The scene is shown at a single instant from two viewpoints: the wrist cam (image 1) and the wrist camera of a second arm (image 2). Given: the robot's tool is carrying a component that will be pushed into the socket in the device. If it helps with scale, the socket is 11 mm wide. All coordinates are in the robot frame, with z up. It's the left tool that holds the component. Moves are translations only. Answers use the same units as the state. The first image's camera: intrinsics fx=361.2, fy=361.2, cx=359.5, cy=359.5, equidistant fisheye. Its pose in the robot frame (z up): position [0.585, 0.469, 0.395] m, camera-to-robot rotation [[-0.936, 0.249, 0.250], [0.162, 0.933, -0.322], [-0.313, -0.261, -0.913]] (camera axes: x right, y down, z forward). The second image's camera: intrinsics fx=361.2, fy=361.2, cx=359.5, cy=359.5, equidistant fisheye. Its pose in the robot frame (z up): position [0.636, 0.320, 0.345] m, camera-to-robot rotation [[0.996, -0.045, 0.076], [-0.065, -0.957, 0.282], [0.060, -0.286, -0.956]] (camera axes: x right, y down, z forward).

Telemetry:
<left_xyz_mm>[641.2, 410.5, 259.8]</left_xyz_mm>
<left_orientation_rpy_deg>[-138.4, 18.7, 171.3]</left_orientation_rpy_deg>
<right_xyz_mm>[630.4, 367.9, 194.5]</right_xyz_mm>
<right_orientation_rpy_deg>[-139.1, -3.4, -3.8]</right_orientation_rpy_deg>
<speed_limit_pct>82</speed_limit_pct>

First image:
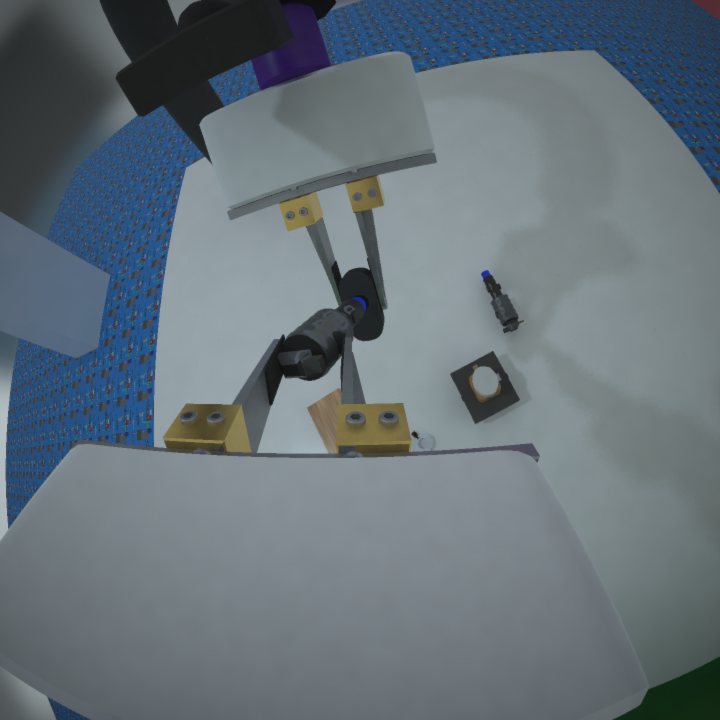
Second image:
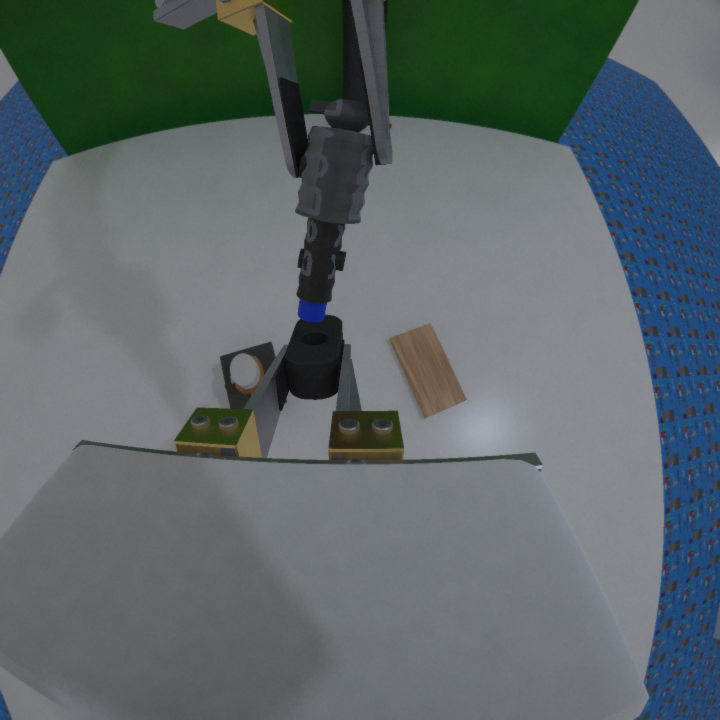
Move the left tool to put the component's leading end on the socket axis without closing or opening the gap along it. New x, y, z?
[642.0, 412.1, 258.4]
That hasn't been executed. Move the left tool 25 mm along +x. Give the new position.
[666.2, 410.5, 259.8]
